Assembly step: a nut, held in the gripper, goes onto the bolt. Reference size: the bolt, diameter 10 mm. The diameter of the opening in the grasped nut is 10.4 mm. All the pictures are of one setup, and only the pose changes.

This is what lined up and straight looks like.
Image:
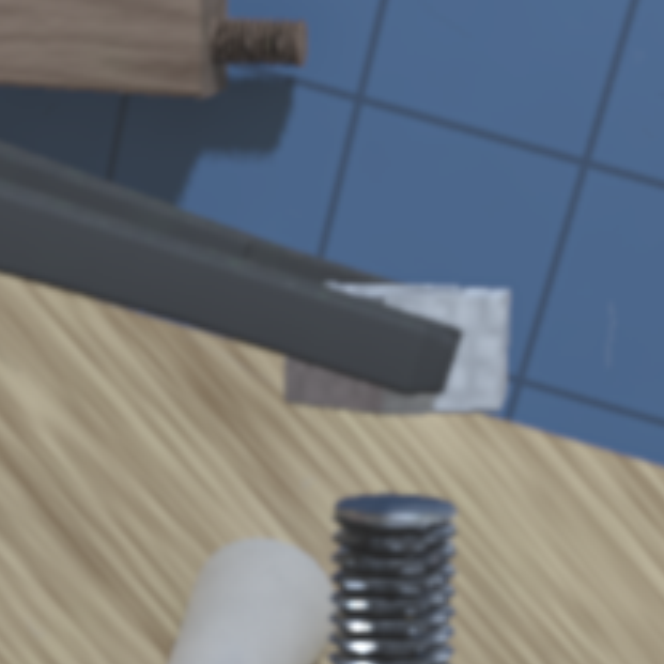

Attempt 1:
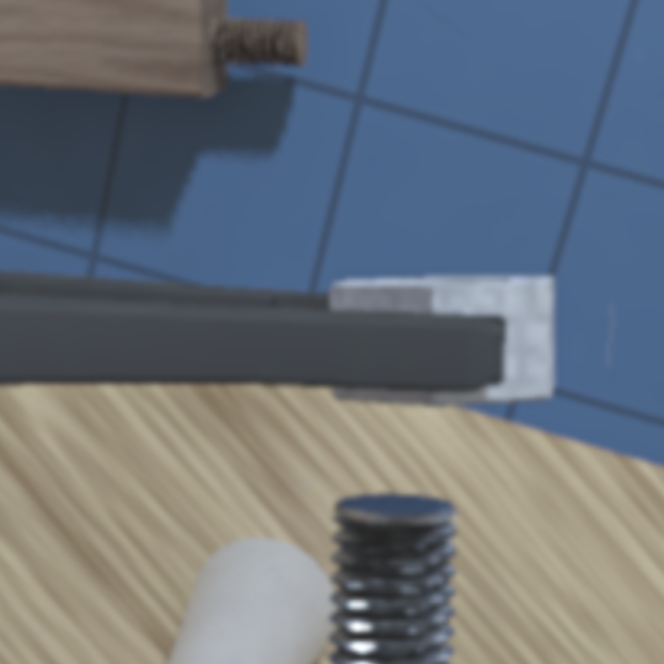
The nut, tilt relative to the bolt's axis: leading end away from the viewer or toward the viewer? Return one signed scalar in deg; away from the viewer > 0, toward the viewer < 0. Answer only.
0

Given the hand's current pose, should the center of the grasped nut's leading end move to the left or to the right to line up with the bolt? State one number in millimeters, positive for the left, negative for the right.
3.7

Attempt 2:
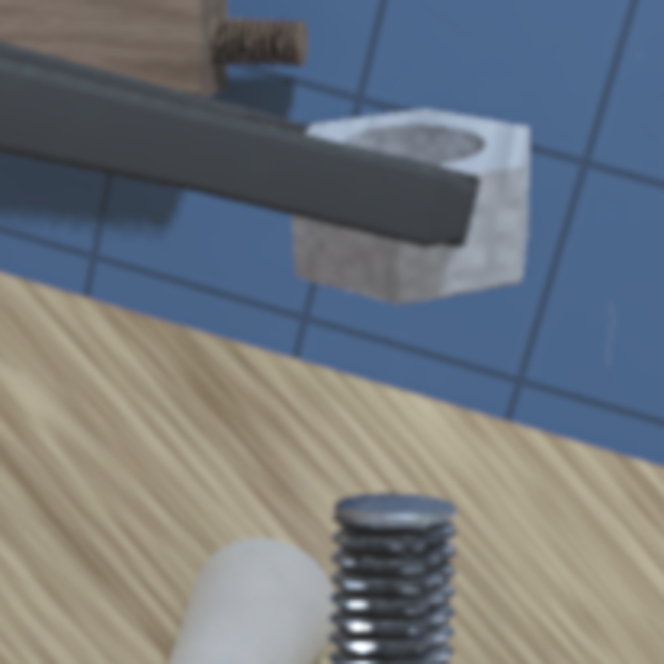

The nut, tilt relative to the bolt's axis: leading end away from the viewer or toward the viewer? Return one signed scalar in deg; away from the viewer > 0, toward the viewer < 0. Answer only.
19

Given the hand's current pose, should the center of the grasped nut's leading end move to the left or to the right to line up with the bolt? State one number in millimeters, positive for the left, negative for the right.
1.0

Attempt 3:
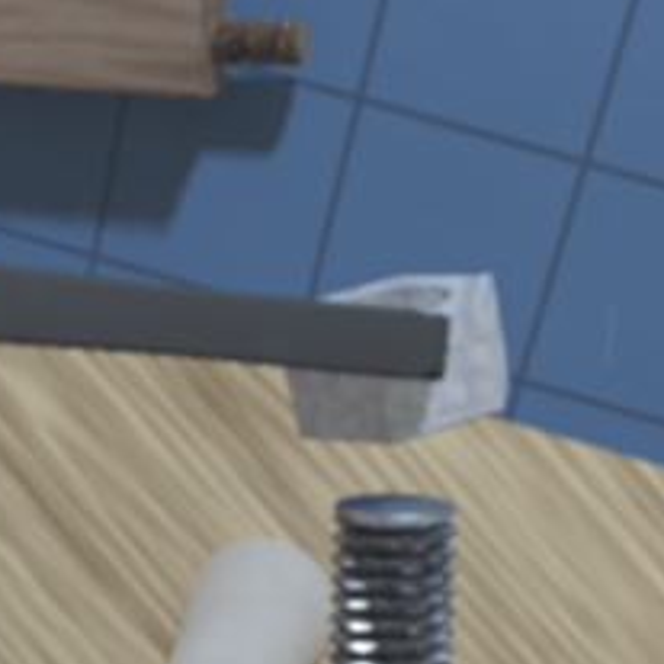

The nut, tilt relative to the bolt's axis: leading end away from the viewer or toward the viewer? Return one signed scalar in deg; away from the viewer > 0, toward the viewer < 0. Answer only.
11

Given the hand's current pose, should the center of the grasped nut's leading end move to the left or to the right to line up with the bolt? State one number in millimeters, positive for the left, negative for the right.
0.7

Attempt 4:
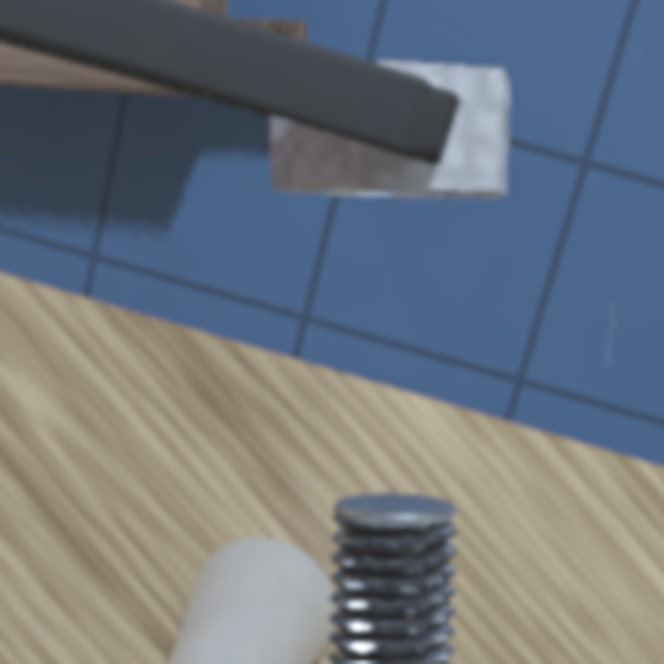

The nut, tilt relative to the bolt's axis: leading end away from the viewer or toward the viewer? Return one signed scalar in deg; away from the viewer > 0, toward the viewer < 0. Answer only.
0

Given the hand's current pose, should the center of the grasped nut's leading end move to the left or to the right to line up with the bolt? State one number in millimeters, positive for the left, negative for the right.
-0.8

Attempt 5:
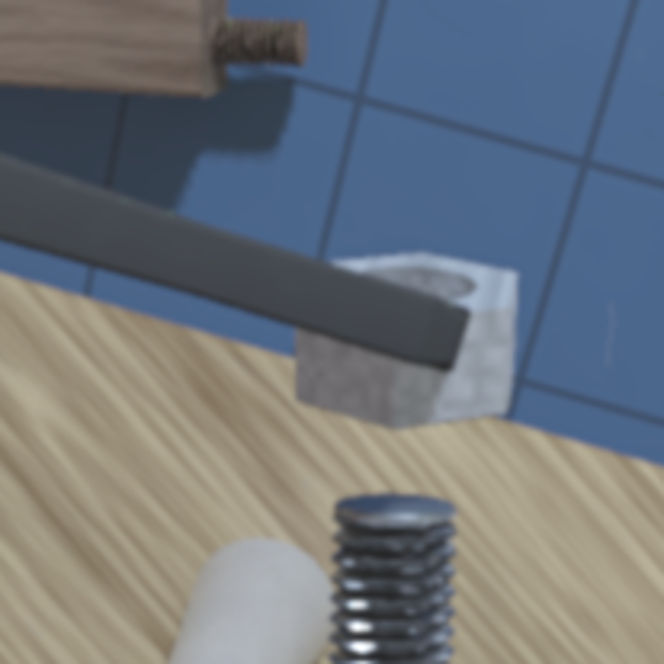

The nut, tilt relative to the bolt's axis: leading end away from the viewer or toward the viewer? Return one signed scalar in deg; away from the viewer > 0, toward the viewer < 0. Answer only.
14

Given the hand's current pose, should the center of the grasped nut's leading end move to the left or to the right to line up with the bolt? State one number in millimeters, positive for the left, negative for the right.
0.7

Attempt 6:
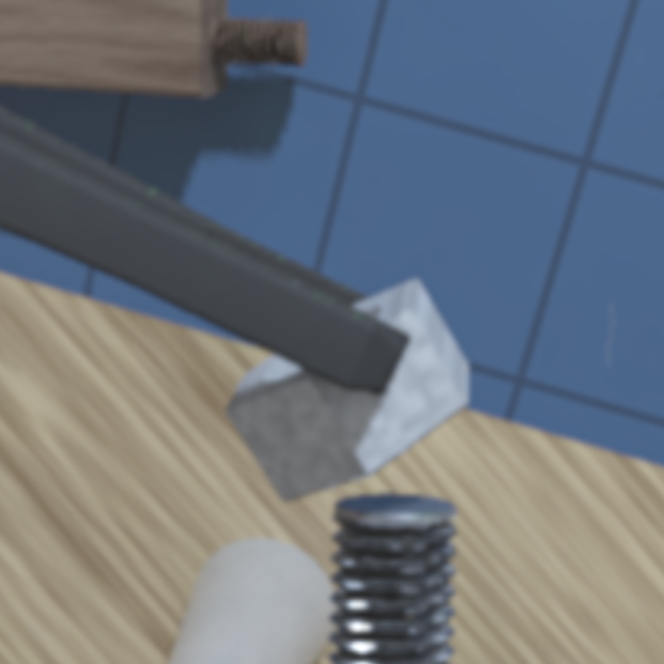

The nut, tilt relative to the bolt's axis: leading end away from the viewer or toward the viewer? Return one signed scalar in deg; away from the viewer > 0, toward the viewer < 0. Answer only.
9

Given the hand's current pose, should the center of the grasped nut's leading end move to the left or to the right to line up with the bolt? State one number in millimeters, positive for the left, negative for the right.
-1.3

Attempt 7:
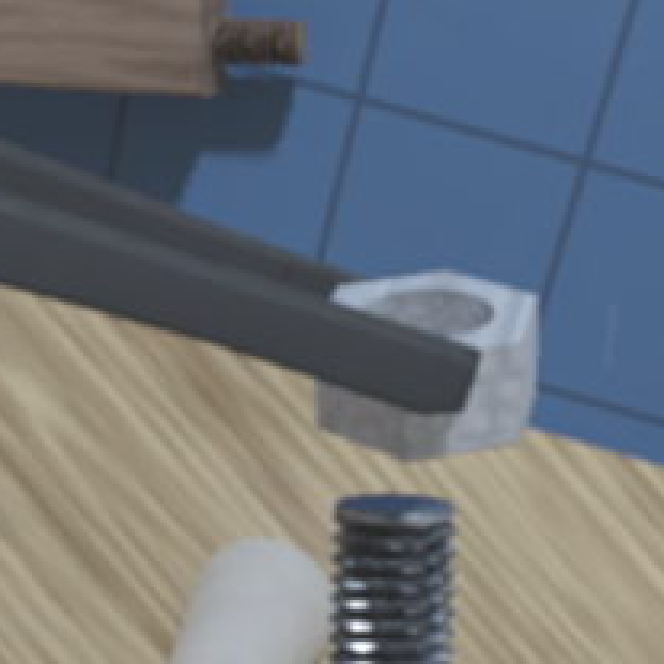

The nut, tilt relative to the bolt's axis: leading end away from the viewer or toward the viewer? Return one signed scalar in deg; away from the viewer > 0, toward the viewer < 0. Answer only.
18

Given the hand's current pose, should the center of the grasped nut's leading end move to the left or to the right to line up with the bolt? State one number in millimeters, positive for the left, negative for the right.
2.4
